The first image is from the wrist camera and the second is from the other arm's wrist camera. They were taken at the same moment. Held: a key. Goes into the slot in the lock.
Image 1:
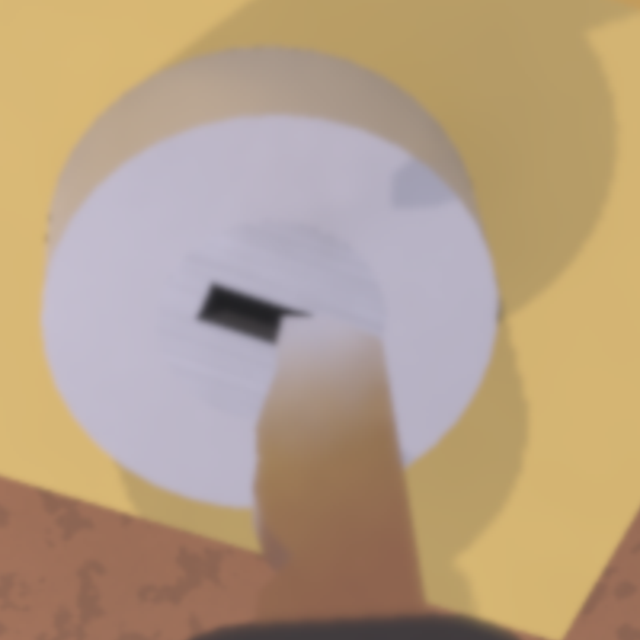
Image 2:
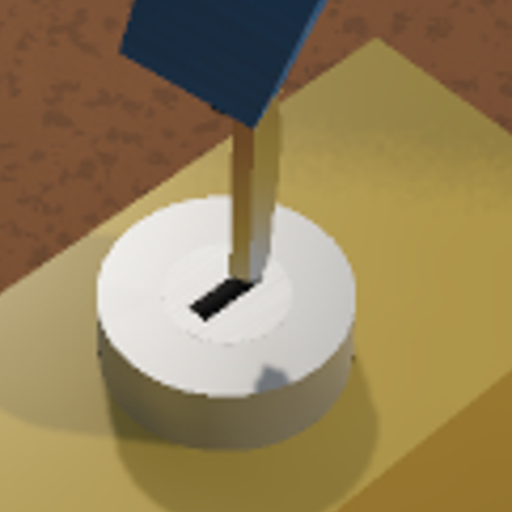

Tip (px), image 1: x=306, y=333
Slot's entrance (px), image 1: x=271, y=322
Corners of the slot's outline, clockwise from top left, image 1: x=212, y=281, x=346, y=325, x=329, y=362, x=195, y=319
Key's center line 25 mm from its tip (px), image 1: x=334, y=580
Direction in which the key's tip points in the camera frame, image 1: [-0.07, -0.55, 0.83]
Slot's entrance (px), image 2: x=226, y=292
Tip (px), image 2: x=254, y=268
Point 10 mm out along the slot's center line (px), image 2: x=227, y=234
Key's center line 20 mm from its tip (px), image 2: x=258, y=144
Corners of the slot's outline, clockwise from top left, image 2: x=187, y=307, x=247, y=264, x=265, y=278, x=205, y=322
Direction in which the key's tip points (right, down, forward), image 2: [-0.05, 0.68, 0.74]
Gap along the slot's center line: 8.1 mm
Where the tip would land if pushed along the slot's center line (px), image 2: x=252, y=315
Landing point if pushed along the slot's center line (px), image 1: x=298, y=267
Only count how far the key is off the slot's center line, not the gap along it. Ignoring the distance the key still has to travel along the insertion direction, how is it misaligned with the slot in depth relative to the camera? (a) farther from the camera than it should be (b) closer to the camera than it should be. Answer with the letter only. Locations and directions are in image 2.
b
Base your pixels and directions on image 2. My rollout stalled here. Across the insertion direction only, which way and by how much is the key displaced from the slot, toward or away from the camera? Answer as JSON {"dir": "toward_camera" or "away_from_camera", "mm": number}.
{"dir": "toward_camera", "mm": 3.2}
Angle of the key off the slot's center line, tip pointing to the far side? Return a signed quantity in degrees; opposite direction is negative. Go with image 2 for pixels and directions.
0.0
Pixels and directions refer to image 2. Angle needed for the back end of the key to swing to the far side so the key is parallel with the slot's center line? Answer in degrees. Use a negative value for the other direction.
0.0
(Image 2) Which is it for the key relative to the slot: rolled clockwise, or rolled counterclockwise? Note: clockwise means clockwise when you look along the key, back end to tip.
Counterclockwise
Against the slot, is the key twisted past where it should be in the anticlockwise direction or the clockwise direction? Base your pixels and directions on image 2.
anticlockwise
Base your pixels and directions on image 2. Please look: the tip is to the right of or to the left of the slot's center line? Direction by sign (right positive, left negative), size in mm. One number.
3.0
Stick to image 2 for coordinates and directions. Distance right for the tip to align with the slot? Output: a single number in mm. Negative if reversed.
-3.0
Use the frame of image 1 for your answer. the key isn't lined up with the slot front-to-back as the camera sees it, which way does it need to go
back, away from the camera
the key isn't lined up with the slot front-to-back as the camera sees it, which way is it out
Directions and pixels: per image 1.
forward, toward the camera
